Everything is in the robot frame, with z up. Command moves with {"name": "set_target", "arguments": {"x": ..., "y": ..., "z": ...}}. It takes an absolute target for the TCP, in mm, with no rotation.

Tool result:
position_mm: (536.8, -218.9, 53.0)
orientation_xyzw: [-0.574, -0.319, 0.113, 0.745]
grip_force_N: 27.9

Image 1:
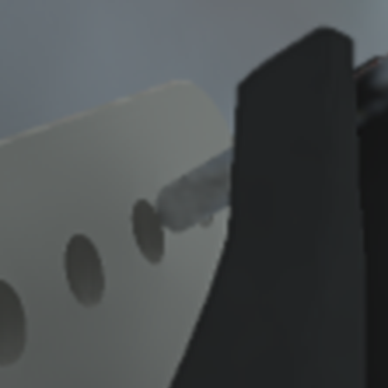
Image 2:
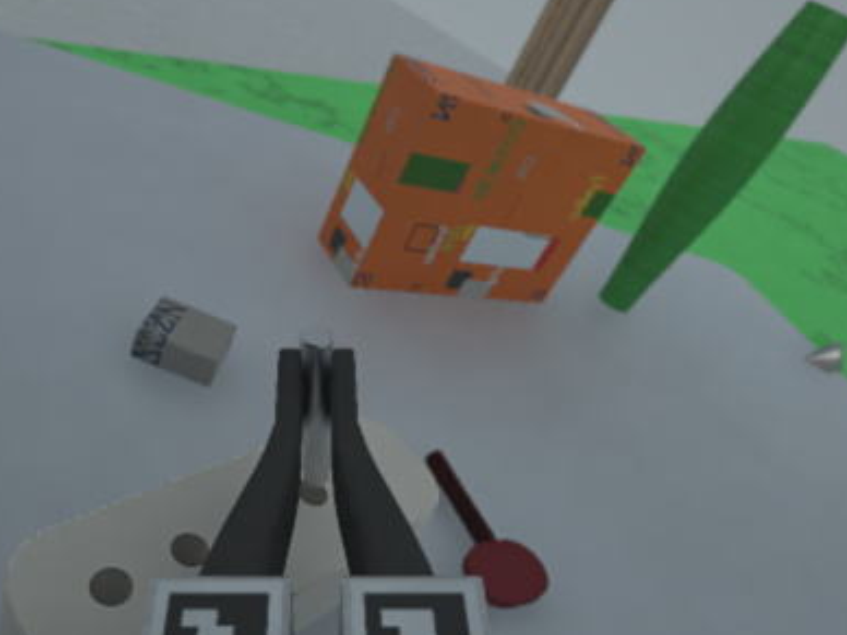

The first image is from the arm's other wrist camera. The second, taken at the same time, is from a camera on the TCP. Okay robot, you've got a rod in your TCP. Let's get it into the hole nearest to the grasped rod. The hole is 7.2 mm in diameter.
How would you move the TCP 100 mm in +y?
{"name": "set_target", "arguments": {"x": 536.8, "y": -118.9, "z": 53.0}}
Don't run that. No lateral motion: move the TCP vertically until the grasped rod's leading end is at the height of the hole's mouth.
{"name": "set_target", "arguments": {"x": 536.8, "y": -218.9, "z": 49.6}}
